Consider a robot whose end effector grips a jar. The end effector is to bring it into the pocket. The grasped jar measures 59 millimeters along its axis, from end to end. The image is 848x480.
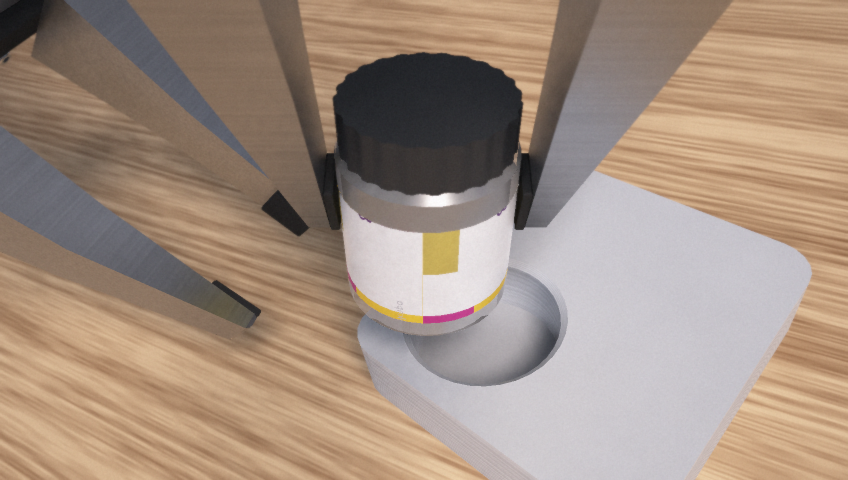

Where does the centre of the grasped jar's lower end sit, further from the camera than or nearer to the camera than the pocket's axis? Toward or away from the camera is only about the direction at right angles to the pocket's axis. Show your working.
Bottom at (427, 279), pocket at (483, 314)
Gap along the axis ≈ 17.4 mm
Pushed straight in, it lands at (434, 317)
Its miss has a component of 4.9 px further from the camera
Scale that way ≈ 2.55 px/mm
Offset = 4.9 / 2.55 = 1.9 mm
=> further

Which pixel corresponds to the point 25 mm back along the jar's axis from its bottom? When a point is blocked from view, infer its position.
(427, 212)

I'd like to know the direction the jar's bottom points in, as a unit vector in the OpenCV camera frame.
[0.00, 0.74, 0.68]

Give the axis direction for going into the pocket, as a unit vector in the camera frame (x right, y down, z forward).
[0.13, 0.71, 0.69]

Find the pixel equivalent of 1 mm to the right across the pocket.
3.3

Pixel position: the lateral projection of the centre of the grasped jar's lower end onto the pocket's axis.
(479, 276)

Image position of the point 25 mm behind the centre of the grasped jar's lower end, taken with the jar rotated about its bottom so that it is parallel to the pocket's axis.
(414, 215)
